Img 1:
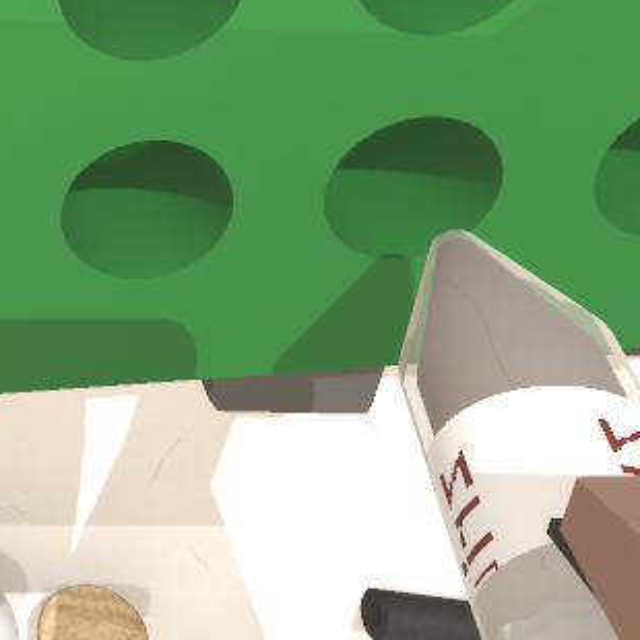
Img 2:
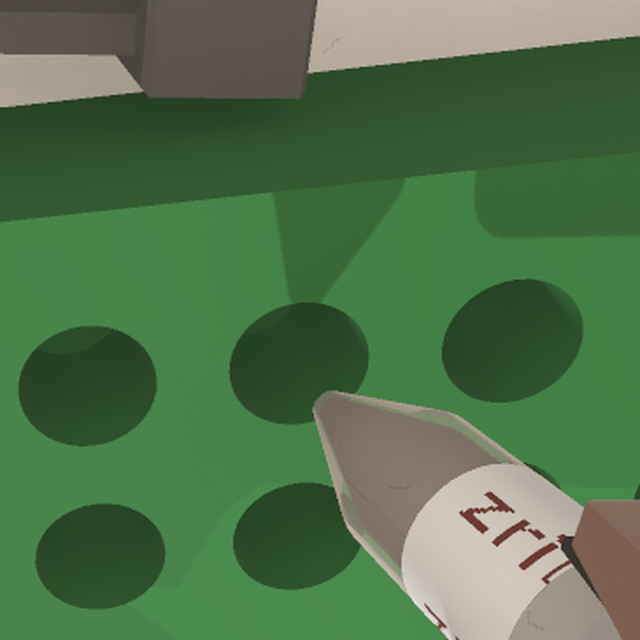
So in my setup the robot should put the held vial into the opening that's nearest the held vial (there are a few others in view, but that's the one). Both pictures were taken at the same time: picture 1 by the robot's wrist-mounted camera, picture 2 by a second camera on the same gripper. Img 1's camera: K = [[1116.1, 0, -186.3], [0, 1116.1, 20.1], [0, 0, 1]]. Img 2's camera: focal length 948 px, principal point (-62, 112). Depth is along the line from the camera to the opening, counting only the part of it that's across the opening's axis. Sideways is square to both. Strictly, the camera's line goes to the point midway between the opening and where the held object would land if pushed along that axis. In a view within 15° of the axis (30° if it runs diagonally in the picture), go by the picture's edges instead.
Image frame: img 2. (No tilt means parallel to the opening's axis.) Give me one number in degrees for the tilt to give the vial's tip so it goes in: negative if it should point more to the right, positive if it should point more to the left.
-11°

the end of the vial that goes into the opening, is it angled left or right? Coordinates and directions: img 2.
left
